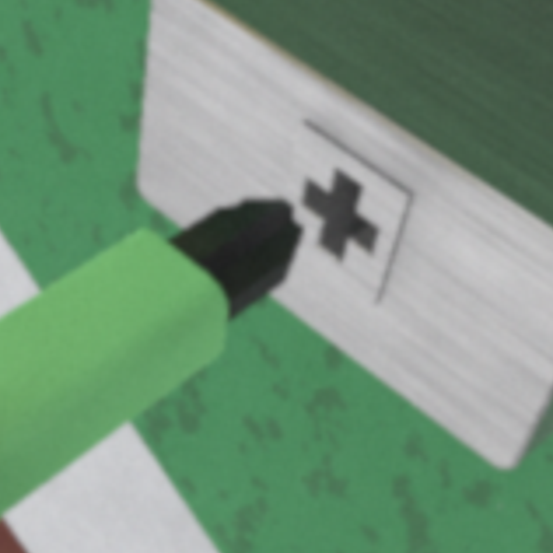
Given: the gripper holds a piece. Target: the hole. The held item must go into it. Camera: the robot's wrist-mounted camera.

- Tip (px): (287, 219)
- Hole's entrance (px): (338, 217)
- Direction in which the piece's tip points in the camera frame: [0.71, -0.58, 0.39]
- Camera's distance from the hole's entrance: 15.4 cm
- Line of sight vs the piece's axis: 54°
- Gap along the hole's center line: 0.0121 m
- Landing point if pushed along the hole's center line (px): (355, 178)
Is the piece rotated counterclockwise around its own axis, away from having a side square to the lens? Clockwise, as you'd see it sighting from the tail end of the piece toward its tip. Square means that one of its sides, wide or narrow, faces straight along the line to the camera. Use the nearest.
Yes
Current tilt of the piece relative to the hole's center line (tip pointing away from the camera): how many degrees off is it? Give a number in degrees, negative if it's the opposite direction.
-5
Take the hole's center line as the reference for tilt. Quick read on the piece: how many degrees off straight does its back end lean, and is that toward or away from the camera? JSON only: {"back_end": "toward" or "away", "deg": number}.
{"back_end": "away", "deg": 5}
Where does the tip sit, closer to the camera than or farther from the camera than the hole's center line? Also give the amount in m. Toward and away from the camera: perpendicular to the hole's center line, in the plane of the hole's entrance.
Closer, 0.0057 m
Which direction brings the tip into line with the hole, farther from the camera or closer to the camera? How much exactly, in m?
Farther, 0.0057 m
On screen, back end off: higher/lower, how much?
Lower, 2°
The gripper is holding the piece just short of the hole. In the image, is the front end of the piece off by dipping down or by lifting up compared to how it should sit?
up
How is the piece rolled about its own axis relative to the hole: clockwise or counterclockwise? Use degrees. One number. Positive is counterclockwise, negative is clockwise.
0
